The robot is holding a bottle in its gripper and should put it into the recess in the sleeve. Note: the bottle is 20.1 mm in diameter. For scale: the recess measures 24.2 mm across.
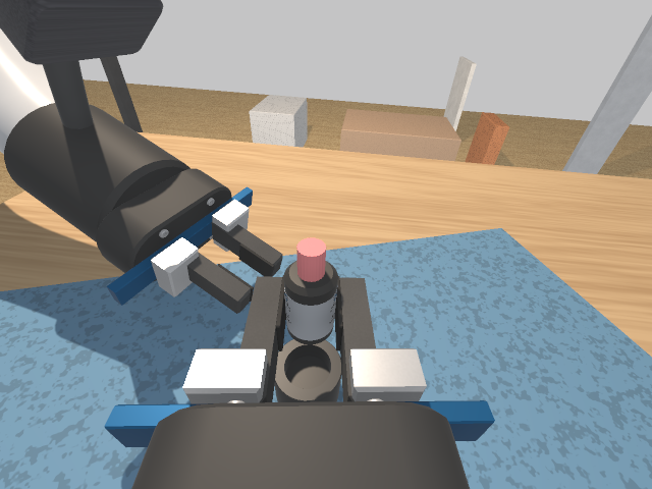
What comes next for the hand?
Shift the bottle 2 mm farther from the camera. Then push it straight in.
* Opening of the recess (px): (307, 365)
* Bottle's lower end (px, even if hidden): (310, 326)
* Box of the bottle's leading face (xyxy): [291, 311, 328, 342]
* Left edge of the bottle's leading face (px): (291, 326)
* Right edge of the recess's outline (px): (331, 364)
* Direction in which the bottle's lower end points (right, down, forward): [-0.05, 0.78, 0.63]
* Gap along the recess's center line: 35 mm
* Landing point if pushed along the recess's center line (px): (310, 368)
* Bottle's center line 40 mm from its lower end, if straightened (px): (310, 258)
